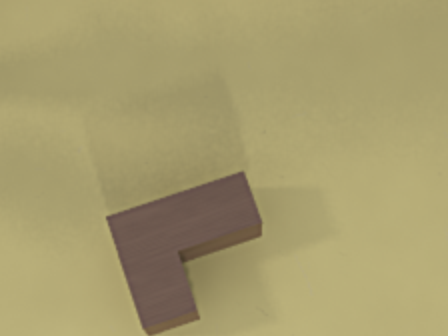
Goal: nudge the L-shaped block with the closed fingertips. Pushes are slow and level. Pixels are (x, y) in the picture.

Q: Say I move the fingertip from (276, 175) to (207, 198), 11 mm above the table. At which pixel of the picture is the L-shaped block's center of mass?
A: (179, 247)

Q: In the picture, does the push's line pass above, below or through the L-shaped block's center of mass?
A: Above it

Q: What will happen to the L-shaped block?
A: It slides, and turns counterclockwise by about 15° (seen from above).
